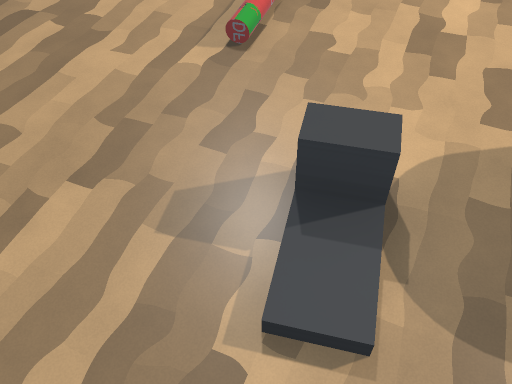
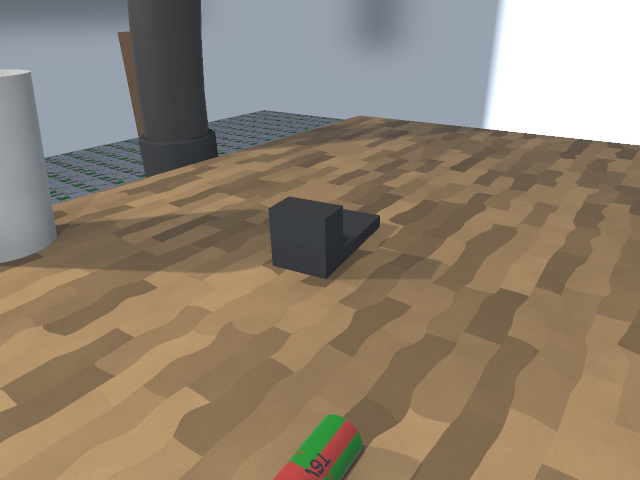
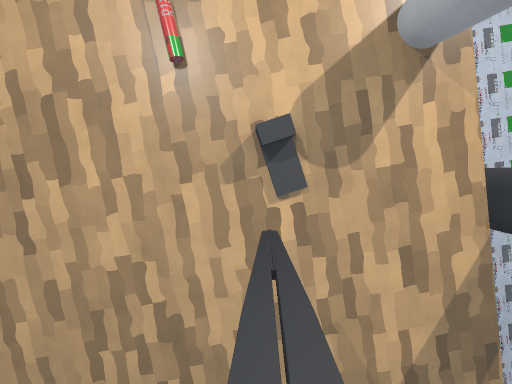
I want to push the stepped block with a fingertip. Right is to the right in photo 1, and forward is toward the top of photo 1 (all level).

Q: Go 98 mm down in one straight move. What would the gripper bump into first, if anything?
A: Nothing
